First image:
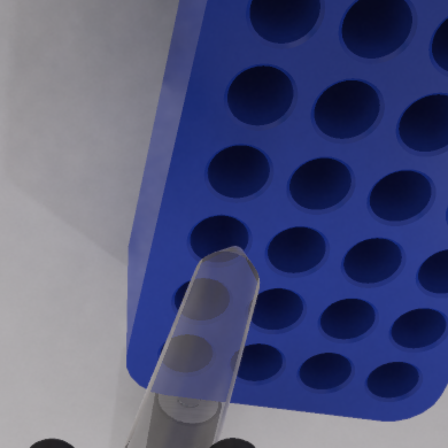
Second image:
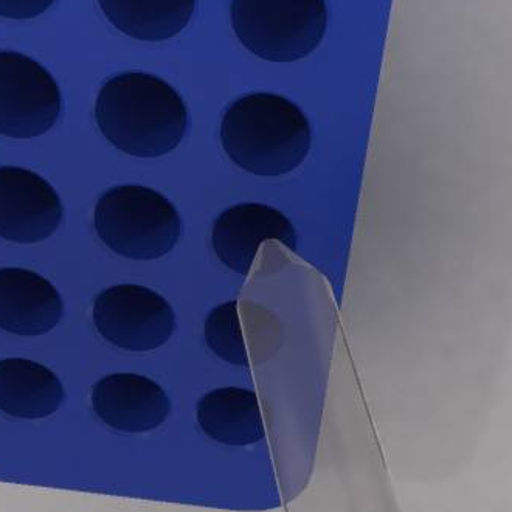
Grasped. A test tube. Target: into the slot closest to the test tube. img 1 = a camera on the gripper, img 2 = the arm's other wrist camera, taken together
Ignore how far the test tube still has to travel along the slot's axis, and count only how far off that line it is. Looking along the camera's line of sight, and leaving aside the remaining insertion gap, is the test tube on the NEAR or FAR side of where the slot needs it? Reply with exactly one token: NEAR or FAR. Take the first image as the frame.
NEAR
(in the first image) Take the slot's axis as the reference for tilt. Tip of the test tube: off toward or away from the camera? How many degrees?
Away, 11°
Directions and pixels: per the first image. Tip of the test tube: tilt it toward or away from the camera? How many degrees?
Toward, 11°
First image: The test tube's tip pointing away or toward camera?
away
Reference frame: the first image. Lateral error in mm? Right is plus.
-3 mm
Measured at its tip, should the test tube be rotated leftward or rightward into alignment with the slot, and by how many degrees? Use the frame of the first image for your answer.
Leftward, 12°
